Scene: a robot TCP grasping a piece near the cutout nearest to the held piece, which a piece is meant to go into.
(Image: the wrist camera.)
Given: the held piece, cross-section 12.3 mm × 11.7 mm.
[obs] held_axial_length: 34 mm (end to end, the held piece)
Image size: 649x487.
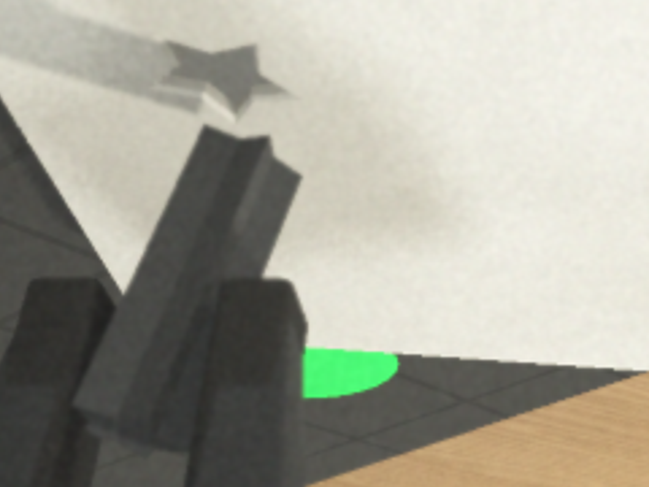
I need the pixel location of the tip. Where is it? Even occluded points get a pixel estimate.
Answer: x=247, y=156

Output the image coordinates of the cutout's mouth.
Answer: x=219, y=79

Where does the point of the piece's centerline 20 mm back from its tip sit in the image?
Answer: x=179, y=312

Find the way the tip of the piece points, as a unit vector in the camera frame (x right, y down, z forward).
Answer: [0.20, -0.80, 0.57]

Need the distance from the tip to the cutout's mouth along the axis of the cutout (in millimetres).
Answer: 6.8

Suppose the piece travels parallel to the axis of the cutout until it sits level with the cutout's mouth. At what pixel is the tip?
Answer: x=258, y=106

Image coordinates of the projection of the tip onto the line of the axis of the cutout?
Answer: x=207, y=131

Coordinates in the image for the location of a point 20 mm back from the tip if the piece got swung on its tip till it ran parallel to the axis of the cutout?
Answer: x=210, y=321

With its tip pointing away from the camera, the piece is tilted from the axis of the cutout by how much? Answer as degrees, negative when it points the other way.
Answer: +1

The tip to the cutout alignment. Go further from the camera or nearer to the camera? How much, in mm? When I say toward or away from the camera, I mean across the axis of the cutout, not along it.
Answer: 3.7 mm nearer

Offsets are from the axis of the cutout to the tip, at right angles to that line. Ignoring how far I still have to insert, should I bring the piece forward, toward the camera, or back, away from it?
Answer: I should bring it forward.

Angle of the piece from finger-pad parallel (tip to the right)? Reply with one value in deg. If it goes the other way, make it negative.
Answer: +12

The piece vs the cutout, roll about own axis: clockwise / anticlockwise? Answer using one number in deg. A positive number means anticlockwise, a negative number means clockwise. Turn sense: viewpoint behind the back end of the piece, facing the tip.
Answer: +3

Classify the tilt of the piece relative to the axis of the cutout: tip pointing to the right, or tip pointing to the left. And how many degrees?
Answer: 9° right
